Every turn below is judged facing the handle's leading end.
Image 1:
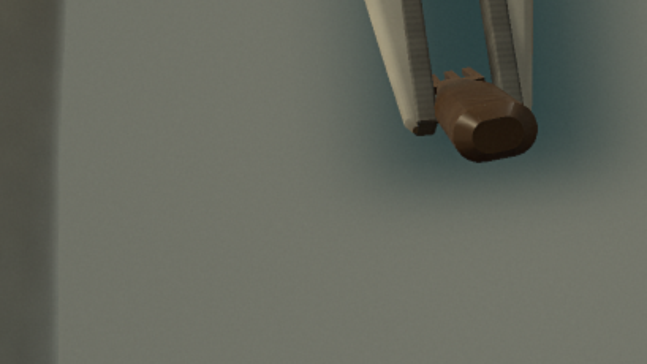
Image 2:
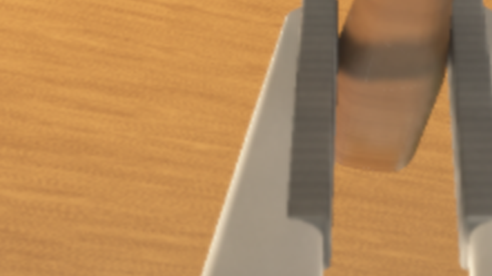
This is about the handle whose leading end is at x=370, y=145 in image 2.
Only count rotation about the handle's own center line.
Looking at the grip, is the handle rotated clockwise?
No
